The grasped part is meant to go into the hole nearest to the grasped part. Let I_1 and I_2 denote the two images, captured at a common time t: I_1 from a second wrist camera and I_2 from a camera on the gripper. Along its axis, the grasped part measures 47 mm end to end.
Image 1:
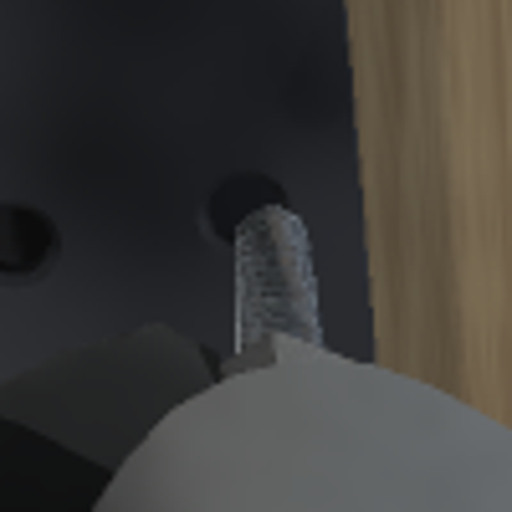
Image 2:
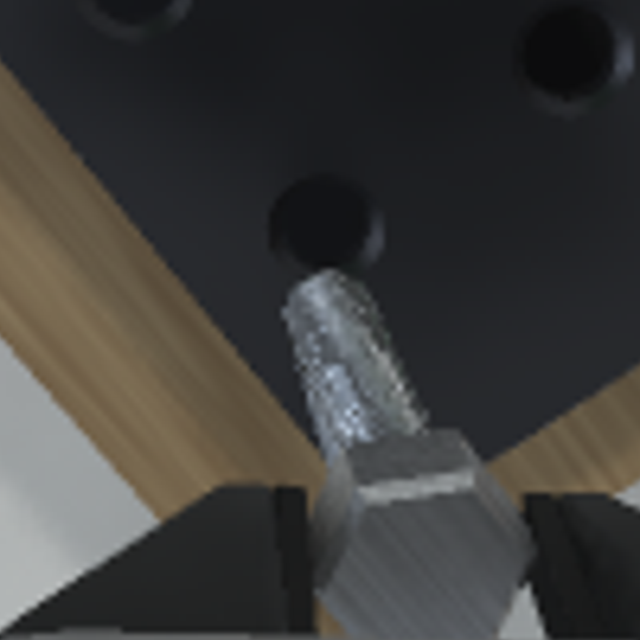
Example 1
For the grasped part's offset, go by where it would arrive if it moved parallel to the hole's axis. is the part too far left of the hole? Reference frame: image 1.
no

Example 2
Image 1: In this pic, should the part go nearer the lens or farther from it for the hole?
Farther

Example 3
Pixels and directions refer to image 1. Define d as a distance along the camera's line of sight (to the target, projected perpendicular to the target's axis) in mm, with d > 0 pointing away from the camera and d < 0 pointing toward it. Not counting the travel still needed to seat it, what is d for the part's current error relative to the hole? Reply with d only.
-1.7

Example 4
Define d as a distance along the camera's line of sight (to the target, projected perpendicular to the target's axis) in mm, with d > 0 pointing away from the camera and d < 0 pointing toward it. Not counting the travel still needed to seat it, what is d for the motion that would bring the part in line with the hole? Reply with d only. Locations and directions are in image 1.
1.7

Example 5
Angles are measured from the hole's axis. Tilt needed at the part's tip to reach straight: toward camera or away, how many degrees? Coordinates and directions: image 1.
Toward, 2°

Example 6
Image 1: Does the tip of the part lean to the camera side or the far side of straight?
It leans to the far side, by 2°.

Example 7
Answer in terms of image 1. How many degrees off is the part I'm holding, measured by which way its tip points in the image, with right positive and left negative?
4°

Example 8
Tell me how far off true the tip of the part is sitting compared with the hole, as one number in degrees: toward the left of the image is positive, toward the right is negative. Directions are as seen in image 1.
-4°
